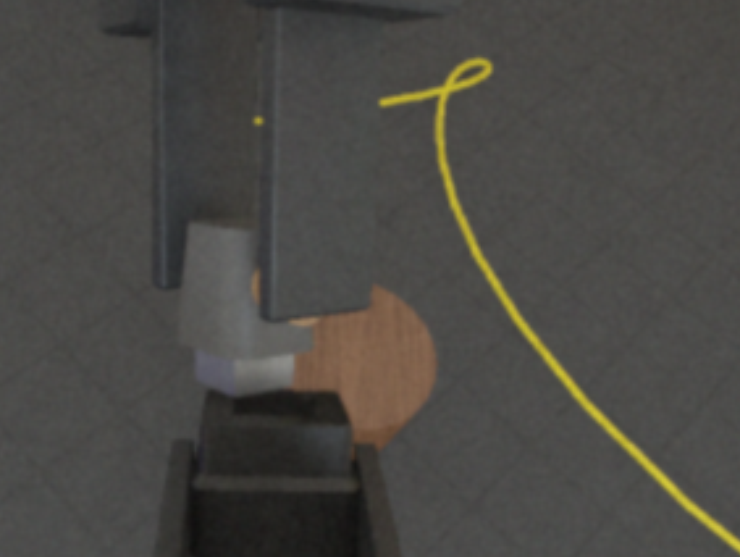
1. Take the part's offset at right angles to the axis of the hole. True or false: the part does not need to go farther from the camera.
True
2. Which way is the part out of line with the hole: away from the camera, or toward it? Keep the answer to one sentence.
It is out of line away from the camera.
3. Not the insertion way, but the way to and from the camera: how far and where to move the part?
8 mm closer to the camera
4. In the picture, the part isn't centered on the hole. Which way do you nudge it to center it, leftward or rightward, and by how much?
Rightward, 5 mm
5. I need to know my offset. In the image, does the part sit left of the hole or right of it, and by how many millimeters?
Left of it, 5 mm
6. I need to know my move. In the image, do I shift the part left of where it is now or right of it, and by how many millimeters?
Right of it, 5 mm
